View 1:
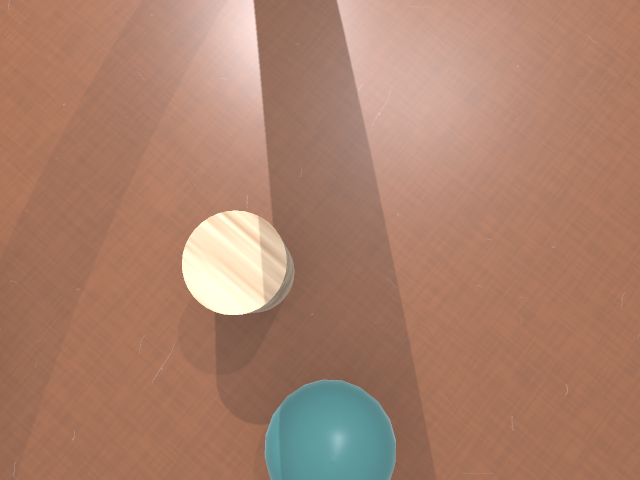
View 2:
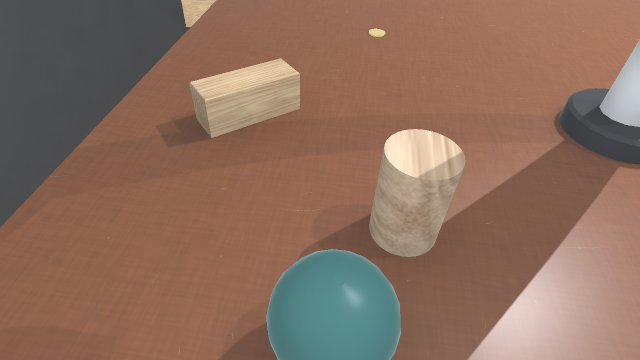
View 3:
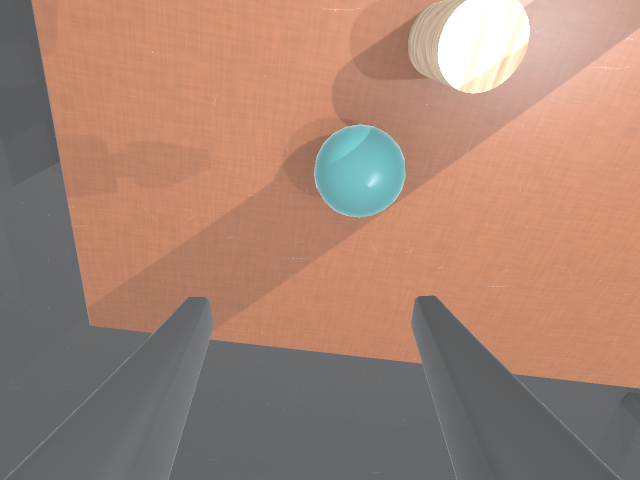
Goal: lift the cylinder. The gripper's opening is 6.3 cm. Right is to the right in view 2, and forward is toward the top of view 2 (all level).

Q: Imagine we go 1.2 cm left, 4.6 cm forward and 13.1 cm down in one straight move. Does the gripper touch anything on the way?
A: No
